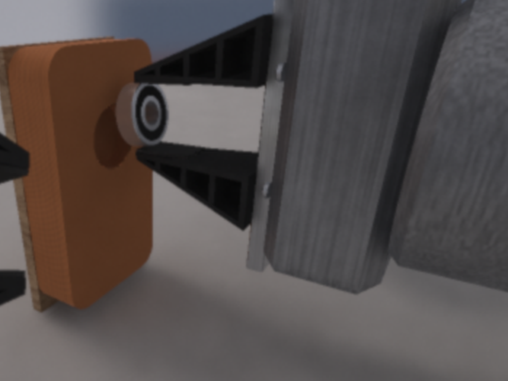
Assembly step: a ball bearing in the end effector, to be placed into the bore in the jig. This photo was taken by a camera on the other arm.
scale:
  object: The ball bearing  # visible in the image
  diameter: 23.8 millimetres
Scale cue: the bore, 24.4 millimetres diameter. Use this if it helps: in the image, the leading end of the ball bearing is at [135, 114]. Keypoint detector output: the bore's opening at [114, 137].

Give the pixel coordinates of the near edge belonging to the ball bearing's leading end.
[115, 112]
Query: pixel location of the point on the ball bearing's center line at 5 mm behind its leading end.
[146, 113]
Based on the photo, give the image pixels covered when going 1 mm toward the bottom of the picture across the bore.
2.6
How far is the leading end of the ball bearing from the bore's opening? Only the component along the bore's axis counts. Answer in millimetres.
5.7 mm
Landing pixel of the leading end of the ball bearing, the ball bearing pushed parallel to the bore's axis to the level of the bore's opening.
[123, 113]
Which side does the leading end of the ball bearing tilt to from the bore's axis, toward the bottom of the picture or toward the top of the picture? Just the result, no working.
down
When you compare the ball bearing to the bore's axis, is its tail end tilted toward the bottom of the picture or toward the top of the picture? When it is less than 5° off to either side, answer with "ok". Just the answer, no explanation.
up
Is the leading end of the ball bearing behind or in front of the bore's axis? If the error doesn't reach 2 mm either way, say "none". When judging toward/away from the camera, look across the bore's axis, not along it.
behind
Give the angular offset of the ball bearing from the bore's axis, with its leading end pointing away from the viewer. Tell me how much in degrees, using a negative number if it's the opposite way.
3.0
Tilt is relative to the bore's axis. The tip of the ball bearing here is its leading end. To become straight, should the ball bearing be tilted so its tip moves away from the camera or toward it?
It should be tilted so its tip moves toward the camera.
